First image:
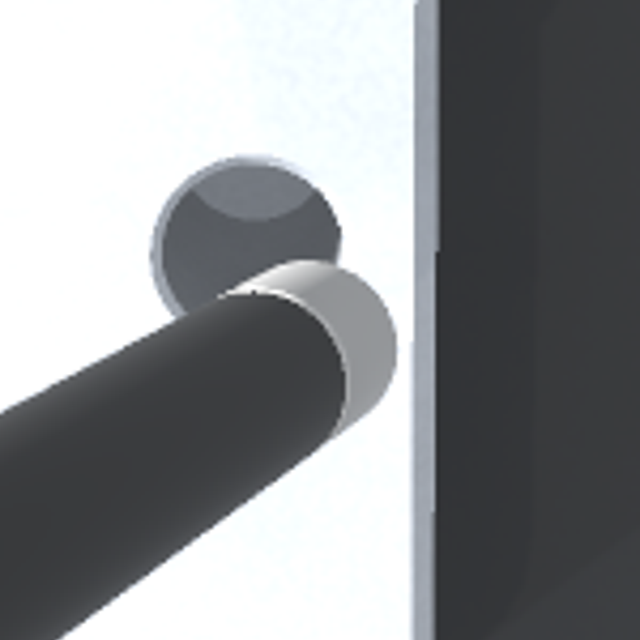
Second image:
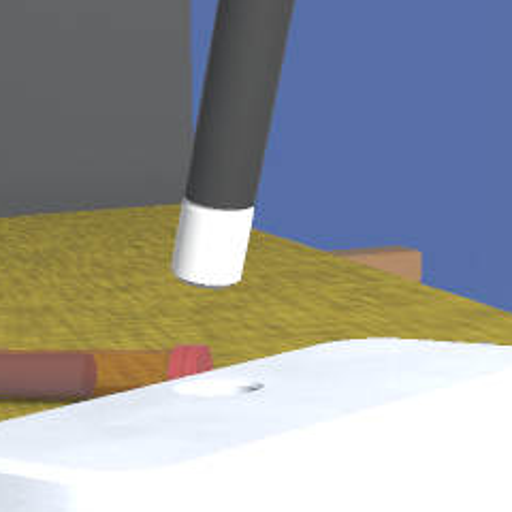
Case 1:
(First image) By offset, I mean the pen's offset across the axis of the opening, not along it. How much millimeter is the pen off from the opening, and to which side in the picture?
4.1 mm to the right
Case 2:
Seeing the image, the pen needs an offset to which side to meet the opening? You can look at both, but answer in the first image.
The left
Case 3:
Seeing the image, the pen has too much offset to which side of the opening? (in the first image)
The right
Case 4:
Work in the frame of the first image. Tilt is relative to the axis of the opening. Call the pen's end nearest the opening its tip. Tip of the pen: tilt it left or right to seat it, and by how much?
Left by 17°
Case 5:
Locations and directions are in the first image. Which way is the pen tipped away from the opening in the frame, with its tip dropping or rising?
dropping
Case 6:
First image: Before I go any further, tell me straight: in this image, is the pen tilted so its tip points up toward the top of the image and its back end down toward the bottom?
No
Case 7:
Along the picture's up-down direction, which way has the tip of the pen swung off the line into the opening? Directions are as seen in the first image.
Downward
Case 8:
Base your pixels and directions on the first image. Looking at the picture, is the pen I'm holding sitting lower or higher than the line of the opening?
lower
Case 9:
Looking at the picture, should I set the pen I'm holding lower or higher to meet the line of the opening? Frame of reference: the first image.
higher
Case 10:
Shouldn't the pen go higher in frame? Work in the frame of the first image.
Yes
